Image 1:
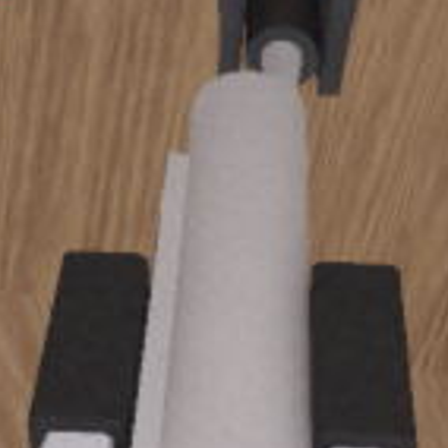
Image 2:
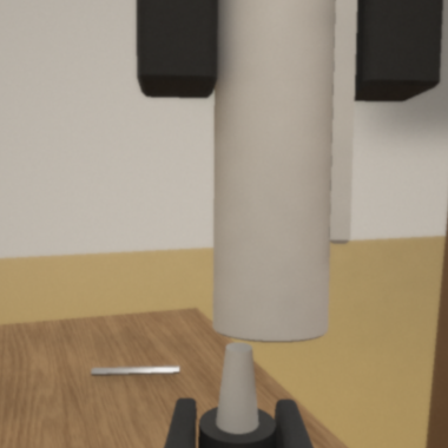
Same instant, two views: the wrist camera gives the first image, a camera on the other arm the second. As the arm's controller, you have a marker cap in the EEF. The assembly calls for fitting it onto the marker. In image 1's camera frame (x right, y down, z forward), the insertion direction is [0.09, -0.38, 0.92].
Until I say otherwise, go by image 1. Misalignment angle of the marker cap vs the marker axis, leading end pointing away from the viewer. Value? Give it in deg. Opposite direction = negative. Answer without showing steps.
-8
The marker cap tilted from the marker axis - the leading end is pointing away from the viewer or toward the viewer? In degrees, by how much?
8 degrees toward
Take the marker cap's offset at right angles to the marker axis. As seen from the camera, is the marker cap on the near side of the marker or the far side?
far
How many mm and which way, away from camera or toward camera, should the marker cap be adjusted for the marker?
1.7 mm toward the camera.
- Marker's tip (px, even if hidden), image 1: (281, 98)
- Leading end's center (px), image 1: (248, 115)
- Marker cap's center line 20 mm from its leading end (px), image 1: (243, 227)
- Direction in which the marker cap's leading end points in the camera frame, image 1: [0.09, -0.50, 0.86]
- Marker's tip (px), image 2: (239, 347)
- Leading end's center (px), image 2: (269, 329)
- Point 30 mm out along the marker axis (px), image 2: (245, 102)
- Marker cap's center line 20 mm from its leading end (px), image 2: (272, 174)
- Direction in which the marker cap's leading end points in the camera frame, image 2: [-0.01, 1.00, 0.09]
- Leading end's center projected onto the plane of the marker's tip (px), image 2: (269, 341)
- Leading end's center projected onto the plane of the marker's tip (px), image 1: (249, 108)
